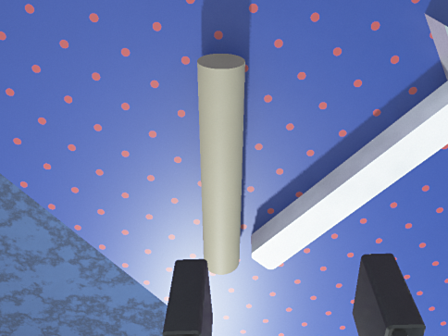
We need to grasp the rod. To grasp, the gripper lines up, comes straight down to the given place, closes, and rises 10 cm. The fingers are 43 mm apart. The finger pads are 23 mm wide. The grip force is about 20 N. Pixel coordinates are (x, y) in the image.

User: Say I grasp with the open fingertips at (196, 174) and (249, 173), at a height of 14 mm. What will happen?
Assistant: It's held firmly, and lifts cleanly.
